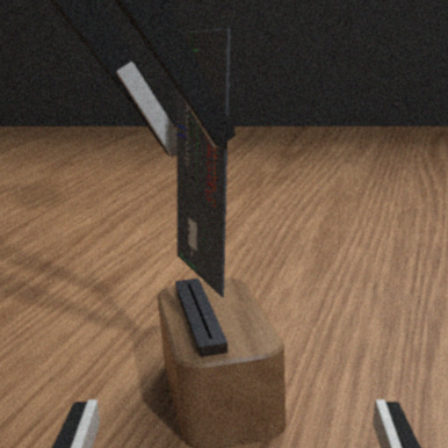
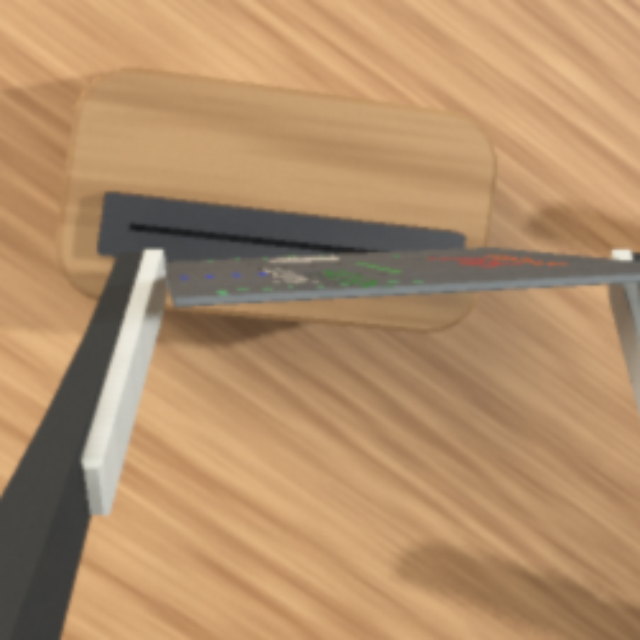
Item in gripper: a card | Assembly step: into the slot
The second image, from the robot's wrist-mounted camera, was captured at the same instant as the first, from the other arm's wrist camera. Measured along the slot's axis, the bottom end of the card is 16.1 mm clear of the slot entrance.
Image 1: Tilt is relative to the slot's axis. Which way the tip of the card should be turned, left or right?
It should be turned to the right.

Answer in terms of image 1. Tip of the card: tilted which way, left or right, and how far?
5° to the left

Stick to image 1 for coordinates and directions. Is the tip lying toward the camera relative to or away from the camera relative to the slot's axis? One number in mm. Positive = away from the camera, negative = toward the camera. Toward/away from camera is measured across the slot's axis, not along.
-4.3

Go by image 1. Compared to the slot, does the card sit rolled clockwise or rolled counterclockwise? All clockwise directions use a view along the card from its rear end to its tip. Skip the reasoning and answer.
counterclockwise

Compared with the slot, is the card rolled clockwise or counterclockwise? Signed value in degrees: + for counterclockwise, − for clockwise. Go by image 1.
9

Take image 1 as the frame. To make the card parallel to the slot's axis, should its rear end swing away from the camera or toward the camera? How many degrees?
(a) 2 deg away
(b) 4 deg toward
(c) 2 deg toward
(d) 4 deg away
b

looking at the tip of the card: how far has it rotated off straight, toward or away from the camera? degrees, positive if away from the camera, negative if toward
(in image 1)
-4°
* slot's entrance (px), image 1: (198, 308)
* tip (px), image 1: (198, 275)
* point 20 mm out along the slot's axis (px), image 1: (194, 261)
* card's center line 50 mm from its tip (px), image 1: (199, 140)
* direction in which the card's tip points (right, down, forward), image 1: [-0.03, 0.94, 0.35]
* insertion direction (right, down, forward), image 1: [0.05, 0.90, 0.42]
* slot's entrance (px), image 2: (287, 244)
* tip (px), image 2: (330, 257)
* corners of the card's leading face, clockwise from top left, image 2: (169, 262), (484, 247), (484, 253), (170, 267)
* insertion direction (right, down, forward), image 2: [-0.23, 0.00, 0.97]
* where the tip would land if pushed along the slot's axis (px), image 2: (313, 245)
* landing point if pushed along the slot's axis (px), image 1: (201, 313)

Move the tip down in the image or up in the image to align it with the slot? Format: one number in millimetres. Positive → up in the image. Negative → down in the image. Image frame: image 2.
0.3

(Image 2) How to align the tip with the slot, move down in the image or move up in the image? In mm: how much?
up, 0.3 mm
